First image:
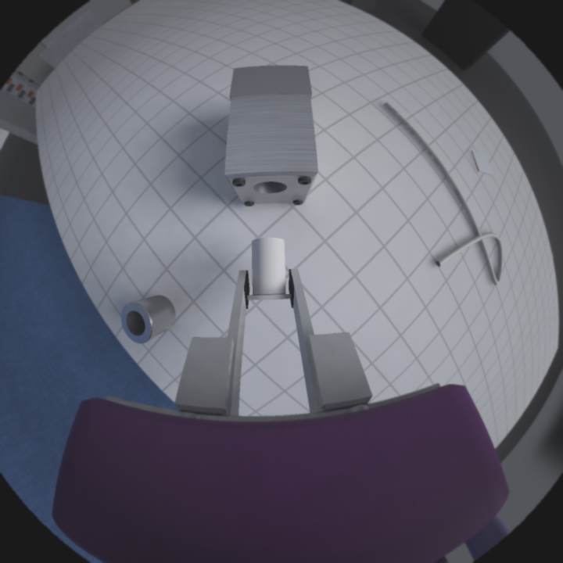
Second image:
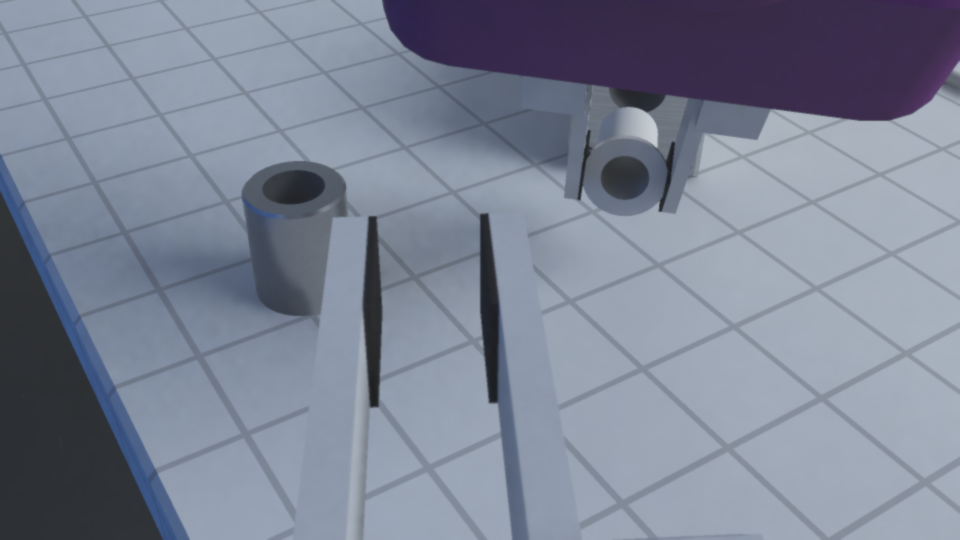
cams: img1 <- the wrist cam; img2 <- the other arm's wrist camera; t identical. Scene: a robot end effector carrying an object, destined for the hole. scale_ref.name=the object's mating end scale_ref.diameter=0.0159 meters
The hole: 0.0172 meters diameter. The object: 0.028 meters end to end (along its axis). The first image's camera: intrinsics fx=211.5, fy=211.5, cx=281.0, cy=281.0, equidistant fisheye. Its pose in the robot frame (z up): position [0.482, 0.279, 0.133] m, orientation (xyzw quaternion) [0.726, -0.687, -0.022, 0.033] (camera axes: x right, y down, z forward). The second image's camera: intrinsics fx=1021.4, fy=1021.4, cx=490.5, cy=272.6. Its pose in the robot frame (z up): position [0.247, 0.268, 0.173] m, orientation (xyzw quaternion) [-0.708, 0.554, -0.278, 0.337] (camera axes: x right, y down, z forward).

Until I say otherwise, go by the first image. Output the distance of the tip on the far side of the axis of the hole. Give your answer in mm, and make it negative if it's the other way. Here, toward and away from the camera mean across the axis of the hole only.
-0.1
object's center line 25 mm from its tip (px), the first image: (269, 293)
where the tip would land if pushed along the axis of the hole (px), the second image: (632, 87)
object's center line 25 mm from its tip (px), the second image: (625, 173)
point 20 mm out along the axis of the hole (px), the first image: (270, 225)
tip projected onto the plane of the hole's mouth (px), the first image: (267, 187)
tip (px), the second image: (628, 134)
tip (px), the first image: (267, 241)
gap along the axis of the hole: 27.8 mm
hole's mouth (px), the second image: (638, 87)
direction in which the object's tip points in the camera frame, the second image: [0.15, -0.51, 0.85]
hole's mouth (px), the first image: (270, 187)
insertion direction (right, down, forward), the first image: [-0.02, -1.00, -0.08]
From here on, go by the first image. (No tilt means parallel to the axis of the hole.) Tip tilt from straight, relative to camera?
7° away from the camera.
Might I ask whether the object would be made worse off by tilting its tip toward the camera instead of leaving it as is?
No
